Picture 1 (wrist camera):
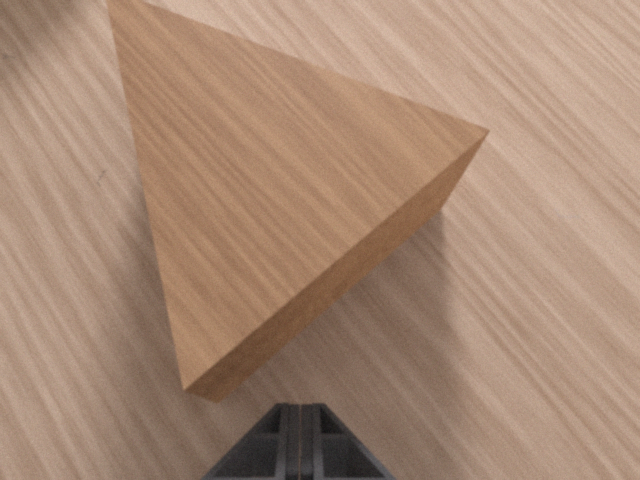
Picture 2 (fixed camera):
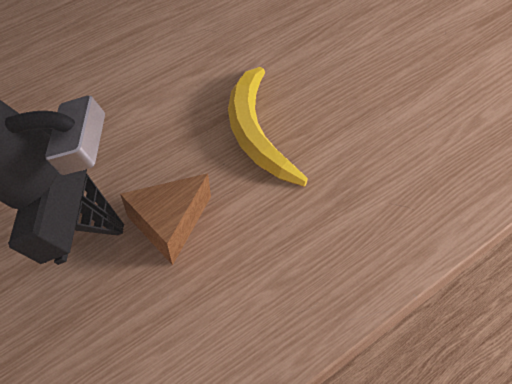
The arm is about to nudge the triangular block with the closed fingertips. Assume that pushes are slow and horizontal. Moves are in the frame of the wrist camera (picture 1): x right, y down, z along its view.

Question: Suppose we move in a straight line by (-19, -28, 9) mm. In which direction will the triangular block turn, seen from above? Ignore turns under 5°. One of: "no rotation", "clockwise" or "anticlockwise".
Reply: clockwise

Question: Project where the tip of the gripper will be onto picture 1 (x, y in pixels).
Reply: (222, 287)

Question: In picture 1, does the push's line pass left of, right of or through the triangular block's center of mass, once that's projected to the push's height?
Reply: Left of it
